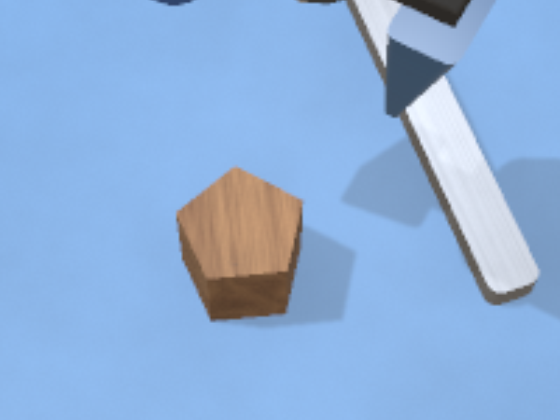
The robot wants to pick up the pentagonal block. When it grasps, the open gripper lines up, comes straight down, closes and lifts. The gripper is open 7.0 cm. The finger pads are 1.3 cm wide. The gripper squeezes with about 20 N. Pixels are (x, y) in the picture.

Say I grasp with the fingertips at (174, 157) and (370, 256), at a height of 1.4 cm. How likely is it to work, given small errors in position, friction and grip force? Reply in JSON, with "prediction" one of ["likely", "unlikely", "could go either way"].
{"prediction": "likely"}
